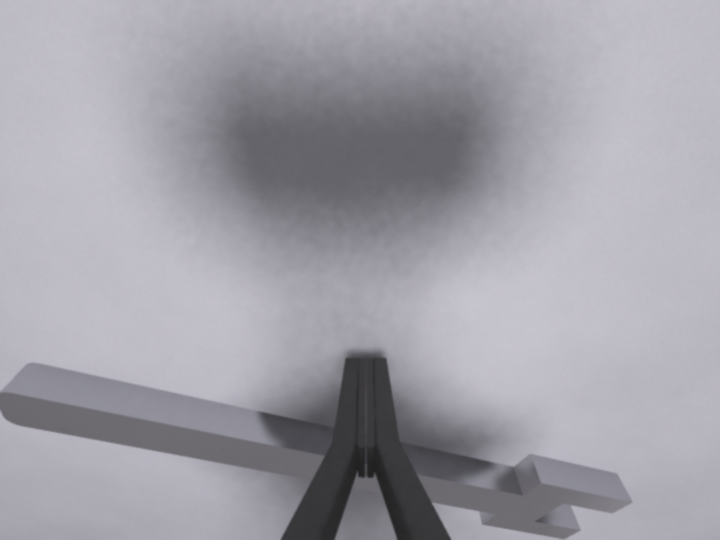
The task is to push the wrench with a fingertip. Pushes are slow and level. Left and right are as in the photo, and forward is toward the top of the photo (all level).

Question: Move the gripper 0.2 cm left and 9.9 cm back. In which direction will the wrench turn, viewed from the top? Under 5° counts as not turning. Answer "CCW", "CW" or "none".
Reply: CCW

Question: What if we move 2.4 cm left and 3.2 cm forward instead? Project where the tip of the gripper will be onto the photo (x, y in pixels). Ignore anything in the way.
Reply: (275, 294)

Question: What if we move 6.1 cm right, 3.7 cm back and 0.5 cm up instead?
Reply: (532, 455)

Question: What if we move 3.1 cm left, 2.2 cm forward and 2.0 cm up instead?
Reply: (235, 384)
